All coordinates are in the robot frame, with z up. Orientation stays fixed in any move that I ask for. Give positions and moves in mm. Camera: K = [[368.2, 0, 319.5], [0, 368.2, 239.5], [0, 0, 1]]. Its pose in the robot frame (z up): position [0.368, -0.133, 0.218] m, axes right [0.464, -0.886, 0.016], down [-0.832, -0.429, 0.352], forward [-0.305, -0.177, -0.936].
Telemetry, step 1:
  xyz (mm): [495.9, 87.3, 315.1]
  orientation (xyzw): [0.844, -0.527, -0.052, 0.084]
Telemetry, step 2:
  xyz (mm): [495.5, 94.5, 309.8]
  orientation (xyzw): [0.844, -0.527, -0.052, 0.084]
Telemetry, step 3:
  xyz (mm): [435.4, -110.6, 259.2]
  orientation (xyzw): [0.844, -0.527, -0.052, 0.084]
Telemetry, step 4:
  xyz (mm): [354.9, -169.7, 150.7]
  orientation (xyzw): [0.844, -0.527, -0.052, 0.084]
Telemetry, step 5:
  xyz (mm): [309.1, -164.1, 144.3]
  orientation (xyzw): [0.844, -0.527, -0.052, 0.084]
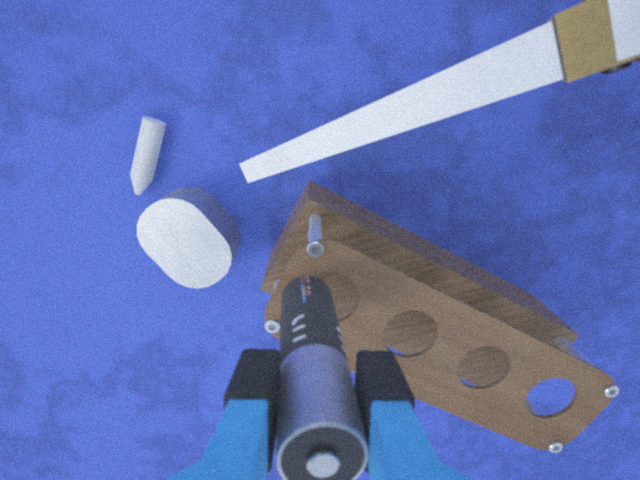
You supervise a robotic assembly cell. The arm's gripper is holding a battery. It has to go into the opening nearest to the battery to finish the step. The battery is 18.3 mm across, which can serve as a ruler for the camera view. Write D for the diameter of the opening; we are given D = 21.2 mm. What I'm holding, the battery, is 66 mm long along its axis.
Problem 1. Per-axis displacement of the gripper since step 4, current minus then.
[-45.8, 5.6, -6.4]

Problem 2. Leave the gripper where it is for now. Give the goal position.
[309.1, -164.1, 144.3]
